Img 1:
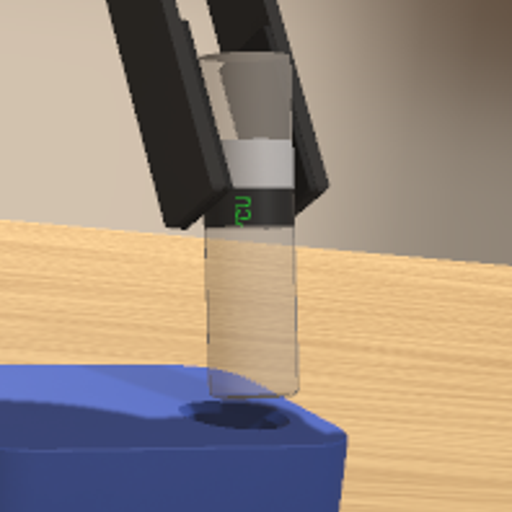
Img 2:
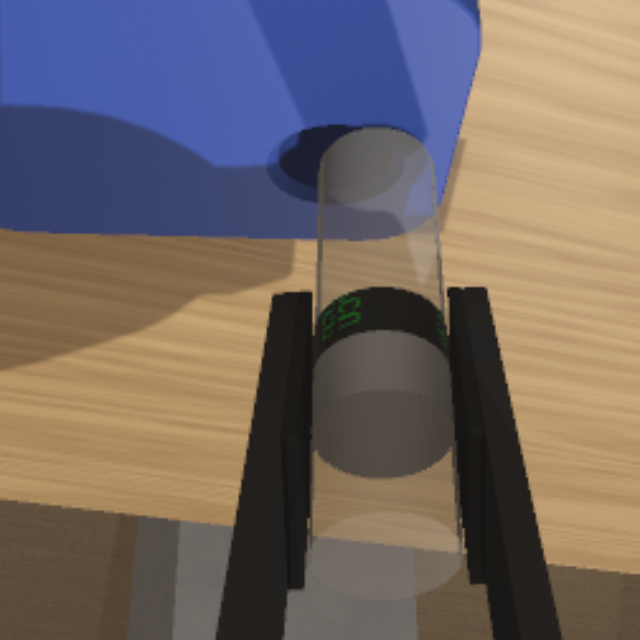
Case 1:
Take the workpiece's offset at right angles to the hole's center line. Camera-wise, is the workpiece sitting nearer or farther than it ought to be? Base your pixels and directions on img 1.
farther
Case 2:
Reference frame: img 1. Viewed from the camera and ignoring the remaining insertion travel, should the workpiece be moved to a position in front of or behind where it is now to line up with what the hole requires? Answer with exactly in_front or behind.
in_front
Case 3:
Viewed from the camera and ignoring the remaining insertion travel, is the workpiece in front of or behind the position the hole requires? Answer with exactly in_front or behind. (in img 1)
behind
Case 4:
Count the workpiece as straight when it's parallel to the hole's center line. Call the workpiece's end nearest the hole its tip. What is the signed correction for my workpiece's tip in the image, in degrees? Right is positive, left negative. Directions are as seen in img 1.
-8°
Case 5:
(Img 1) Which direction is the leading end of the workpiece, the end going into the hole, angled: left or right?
right
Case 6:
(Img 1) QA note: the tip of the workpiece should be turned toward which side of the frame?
Left
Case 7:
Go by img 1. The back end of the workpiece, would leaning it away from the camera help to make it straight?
No
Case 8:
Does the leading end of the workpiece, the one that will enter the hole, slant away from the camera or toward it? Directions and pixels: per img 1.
toward
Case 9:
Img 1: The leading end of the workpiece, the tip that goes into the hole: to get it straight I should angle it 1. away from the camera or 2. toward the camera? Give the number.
1
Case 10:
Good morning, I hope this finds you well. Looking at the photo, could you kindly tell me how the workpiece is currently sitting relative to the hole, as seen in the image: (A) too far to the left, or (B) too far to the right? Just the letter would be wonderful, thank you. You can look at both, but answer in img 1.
B
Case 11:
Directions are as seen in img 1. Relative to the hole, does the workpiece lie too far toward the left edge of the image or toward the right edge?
It lies too far toward the right edge.
